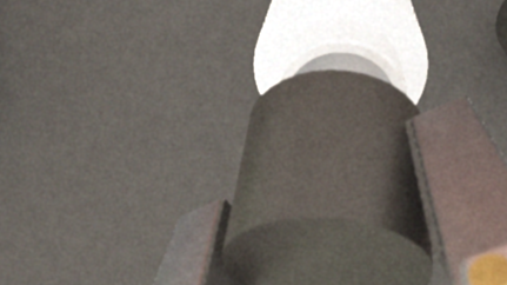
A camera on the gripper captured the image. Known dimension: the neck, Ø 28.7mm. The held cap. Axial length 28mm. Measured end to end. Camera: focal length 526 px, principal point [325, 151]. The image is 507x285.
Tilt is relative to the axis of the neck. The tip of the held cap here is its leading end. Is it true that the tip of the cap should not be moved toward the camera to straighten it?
Yes
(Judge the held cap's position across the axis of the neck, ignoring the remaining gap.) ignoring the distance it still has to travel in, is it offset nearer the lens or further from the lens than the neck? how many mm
nearer the lens, 1 mm
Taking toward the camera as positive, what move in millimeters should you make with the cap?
-1 mm
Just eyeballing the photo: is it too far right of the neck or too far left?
It's too far left.
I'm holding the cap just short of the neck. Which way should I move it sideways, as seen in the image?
Right.
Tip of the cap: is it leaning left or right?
Right.
